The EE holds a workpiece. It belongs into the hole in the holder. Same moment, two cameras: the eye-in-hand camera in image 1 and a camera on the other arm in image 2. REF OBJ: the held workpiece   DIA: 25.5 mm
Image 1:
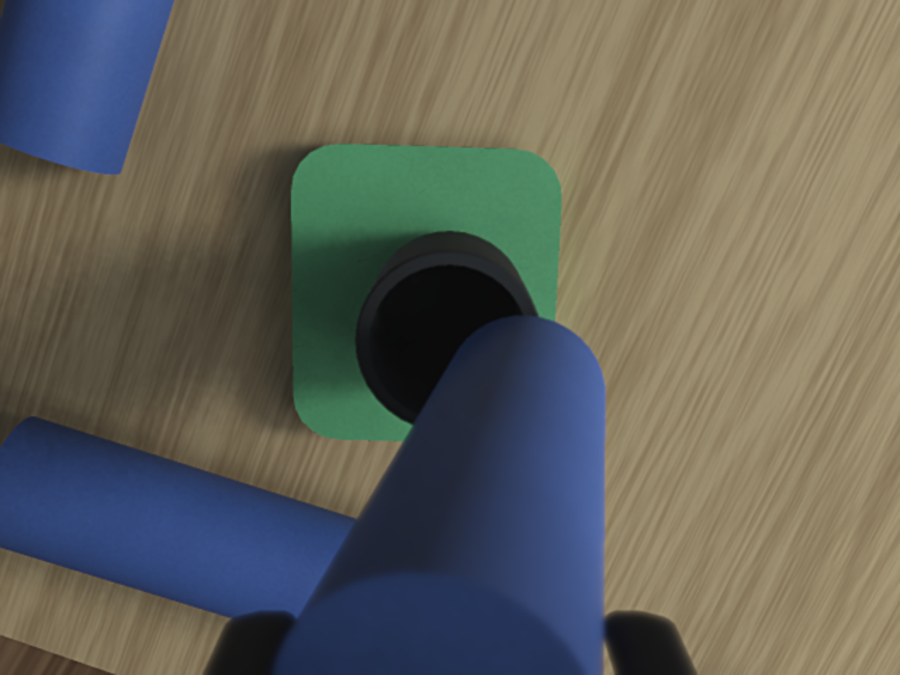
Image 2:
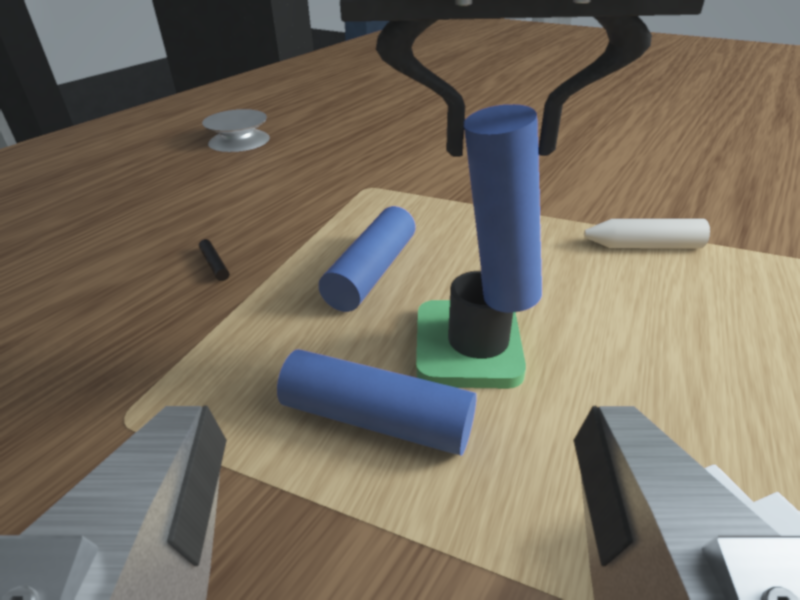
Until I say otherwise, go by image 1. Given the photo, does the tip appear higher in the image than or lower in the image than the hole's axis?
Lower

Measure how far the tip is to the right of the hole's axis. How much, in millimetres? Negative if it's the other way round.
12

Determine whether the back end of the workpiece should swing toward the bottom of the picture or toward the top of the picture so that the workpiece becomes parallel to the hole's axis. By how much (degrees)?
Up, 2 degrees

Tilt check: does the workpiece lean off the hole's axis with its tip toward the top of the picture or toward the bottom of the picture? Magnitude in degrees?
Up, 2 degrees

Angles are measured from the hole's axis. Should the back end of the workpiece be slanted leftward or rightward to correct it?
It should be slanted rightward.
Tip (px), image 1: x=524, y=392
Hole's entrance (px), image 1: x=448, y=343
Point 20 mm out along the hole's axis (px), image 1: x=448, y=375
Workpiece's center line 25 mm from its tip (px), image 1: x=508, y=450
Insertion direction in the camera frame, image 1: [0.00, -0.22, 0.98]
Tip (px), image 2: x=512, y=293
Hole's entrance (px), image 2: x=483, y=288
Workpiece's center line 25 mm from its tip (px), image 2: x=509, y=247
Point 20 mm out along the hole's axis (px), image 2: x=486, y=251
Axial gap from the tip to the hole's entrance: 2 mm
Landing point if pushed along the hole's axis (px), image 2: x=512, y=297
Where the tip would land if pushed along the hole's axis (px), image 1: x=523, y=388

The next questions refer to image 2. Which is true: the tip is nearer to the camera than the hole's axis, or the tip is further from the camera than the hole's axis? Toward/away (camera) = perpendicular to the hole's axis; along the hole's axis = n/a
Nearer

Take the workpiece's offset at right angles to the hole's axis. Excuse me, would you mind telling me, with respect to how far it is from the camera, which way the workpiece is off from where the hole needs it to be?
Too near the camera
